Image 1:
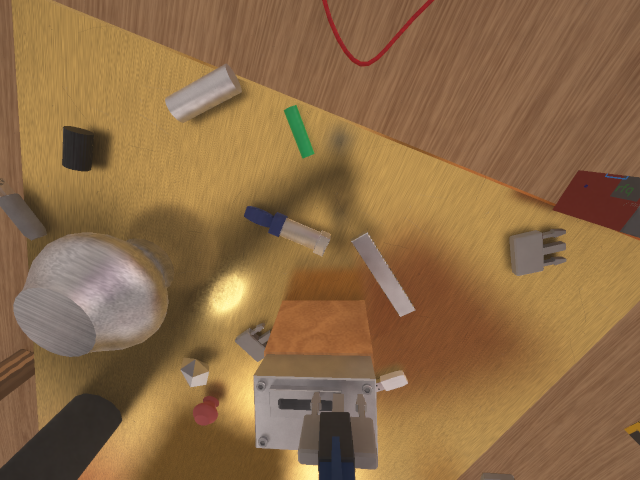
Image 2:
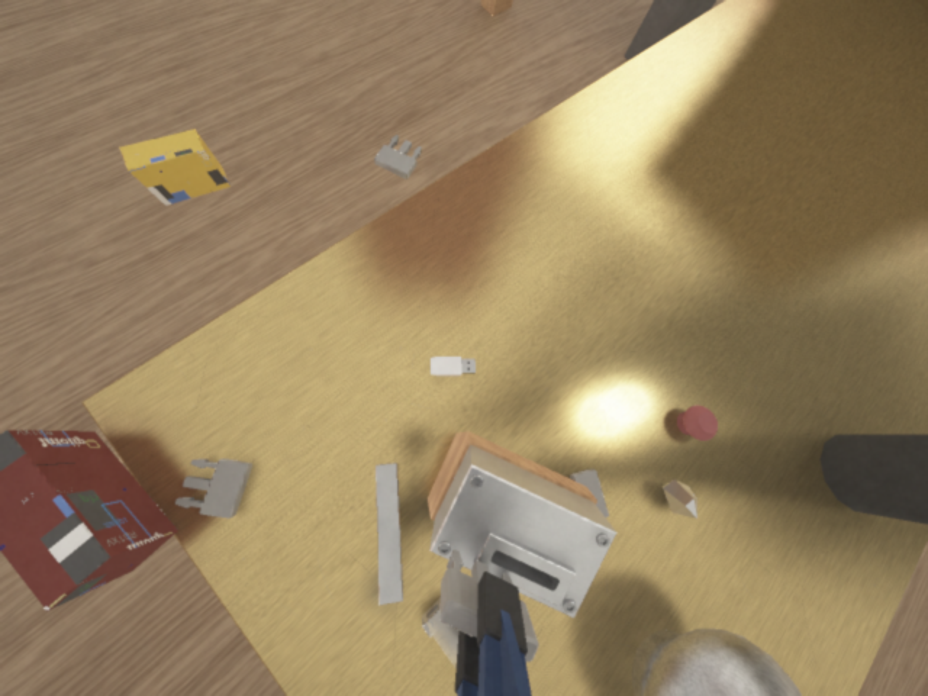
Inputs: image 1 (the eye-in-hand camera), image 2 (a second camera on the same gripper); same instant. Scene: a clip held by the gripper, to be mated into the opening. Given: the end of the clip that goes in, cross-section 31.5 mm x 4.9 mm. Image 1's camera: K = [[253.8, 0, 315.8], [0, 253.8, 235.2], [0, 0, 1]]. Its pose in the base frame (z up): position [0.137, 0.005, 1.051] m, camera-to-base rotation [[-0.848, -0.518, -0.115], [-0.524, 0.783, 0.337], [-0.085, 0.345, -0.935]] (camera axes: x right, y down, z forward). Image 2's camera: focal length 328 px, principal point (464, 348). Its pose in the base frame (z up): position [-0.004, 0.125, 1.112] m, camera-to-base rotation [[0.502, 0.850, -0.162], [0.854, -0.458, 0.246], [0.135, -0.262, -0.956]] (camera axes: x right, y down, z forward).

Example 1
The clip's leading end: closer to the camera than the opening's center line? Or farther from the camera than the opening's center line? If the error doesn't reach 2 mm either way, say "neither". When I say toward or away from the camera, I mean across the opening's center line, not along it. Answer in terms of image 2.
Closer
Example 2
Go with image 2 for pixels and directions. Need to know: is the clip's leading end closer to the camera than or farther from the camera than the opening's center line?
Closer
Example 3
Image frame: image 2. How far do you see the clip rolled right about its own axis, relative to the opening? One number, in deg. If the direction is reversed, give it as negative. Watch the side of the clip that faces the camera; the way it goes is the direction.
0
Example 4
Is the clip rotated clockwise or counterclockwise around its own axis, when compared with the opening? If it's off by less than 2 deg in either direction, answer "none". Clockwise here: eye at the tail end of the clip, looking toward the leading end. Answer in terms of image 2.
none
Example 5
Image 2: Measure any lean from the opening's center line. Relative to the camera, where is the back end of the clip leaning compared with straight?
Toward the camera
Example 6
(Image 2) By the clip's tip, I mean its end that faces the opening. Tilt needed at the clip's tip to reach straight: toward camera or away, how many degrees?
Toward, 5°
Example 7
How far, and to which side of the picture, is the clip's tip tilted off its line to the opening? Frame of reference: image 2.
4° to the left
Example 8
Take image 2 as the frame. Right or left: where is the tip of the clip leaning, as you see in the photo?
left
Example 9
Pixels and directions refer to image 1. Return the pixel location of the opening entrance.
(305, 404)
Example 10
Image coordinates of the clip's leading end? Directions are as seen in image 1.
(338, 396)
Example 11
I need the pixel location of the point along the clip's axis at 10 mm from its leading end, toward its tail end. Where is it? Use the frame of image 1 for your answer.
(338, 410)
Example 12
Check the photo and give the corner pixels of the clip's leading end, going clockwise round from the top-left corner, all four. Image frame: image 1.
(314, 391), (363, 394), (363, 401), (314, 399)
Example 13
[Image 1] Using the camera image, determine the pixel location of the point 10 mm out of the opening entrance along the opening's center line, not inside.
(302, 417)
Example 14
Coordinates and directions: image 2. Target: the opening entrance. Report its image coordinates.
(525, 570)
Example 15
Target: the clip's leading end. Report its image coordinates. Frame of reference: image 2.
(479, 567)
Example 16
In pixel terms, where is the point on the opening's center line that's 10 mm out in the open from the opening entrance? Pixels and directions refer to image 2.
(529, 587)
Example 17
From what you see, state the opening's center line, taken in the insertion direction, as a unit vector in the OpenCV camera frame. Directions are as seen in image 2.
[0.01, -0.04, 1.00]
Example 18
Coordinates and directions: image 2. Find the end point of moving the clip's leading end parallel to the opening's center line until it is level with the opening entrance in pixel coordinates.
(479, 564)
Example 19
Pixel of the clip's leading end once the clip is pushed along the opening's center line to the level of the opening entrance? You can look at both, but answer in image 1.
(338, 395)
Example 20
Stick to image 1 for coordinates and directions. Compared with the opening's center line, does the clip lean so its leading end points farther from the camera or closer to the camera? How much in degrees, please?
6 deg closer
